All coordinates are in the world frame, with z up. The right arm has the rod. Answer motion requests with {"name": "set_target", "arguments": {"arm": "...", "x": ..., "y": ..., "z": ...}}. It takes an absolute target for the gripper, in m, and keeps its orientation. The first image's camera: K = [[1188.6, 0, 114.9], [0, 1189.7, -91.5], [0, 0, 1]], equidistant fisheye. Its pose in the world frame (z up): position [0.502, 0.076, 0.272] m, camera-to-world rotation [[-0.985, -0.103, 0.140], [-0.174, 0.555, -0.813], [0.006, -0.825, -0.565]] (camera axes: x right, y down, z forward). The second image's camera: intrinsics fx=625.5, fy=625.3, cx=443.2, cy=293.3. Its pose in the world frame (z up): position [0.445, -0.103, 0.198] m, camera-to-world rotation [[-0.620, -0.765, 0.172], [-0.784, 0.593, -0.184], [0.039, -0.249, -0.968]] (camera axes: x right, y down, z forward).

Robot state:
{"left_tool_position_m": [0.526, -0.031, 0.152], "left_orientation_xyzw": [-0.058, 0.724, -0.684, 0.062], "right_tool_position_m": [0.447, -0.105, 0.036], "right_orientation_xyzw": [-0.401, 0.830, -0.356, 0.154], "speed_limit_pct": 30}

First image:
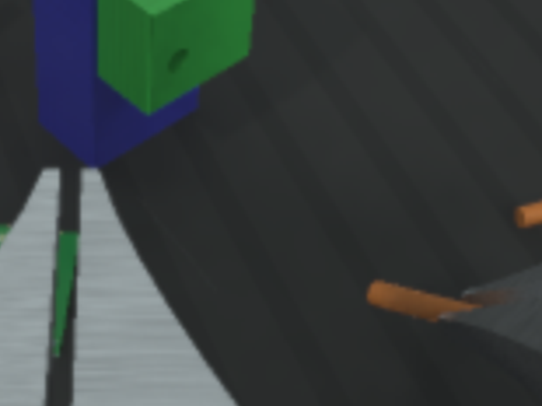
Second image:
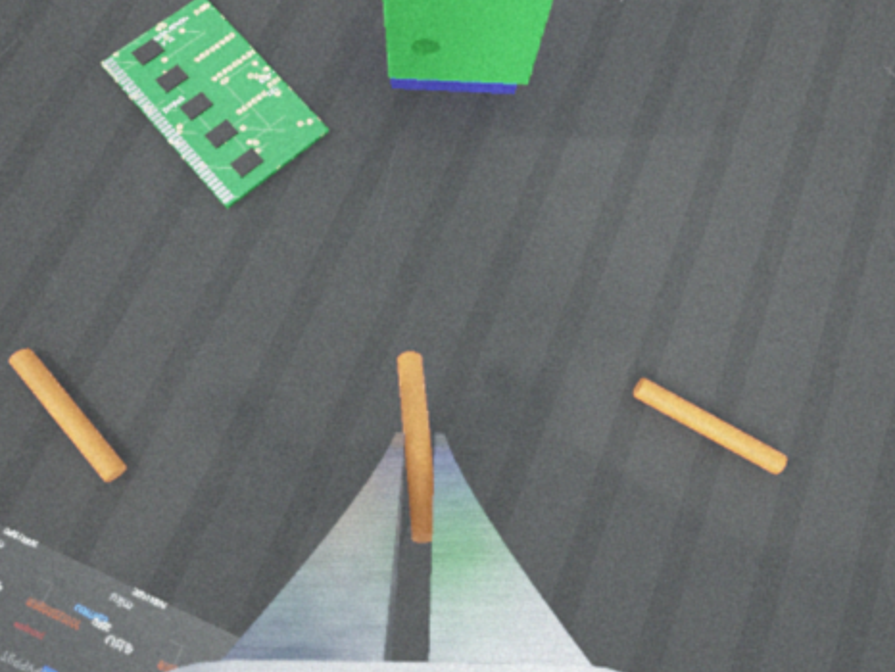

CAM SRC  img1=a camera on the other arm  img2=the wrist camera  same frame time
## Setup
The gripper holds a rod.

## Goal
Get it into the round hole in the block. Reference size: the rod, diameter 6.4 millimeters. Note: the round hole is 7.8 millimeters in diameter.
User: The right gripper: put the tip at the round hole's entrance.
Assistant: {"name": "set_target", "arguments": {"arm": "right", "x": 0.506, "y": -0.157, "z": 0.062}}

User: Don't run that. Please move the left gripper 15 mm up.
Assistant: {"name": "set_target", "arguments": {"arm": "left", "x": 0.526, "y": -0.031, "z": 0.167}}
